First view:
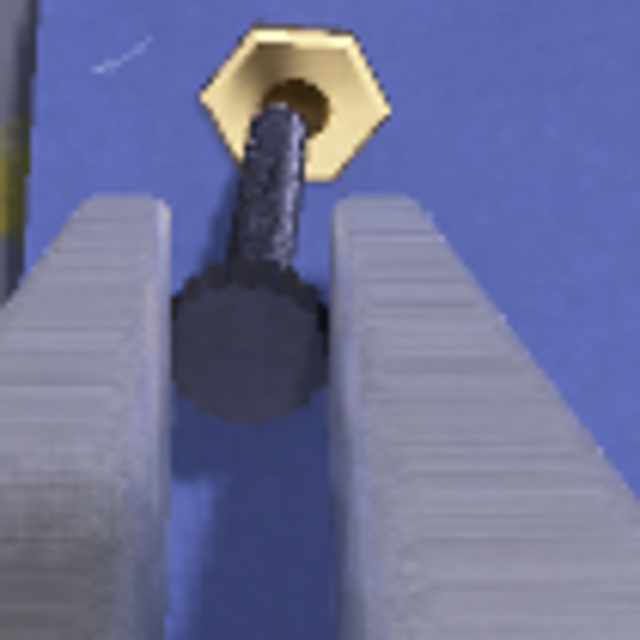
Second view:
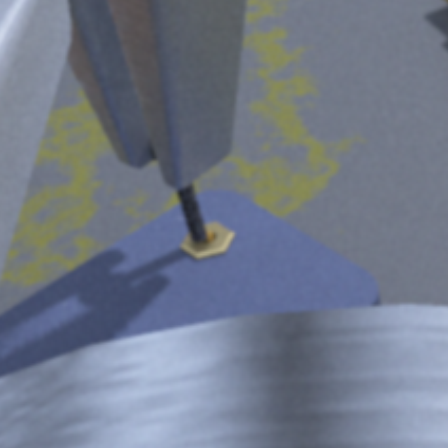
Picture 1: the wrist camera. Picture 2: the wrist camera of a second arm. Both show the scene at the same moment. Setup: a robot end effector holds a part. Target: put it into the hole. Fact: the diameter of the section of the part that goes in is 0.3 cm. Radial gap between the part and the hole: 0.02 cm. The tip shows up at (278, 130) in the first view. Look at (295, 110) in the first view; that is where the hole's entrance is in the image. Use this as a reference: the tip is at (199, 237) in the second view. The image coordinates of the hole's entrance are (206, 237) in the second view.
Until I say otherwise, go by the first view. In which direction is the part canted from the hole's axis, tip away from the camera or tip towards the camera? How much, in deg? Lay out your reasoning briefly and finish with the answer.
If it were straight, the part would be seen about 28° from end-on
It's seen about 30° from end-on
Its rear end leans 30 - 28 = 2° away from the camera, so its tip points towards the camera
Answer: Towards, 2°

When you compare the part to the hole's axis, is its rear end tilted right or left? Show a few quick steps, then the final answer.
Tip at (278, 130)
10 mm back along its center line: (262, 239)
If it were straight, that would be at (280, 236)
The difference has a component of 17.7 px left
At about 22.49 px/mm, that's 17.7 / 22.49 = 0.8 mm
Its rear end leans asin(0.8 / 10) = 5° that way, so its tip points right
Answer: Left

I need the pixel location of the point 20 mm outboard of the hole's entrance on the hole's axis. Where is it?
(300, 333)

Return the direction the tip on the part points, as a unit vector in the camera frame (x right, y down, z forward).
[0.08, -0.55, 0.83]

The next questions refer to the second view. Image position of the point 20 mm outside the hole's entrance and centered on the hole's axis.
(185, 138)

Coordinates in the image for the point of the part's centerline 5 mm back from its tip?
(192, 213)

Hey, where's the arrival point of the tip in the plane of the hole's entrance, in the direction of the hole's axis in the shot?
(199, 238)

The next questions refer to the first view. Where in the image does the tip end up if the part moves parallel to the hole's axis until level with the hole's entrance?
(278, 128)
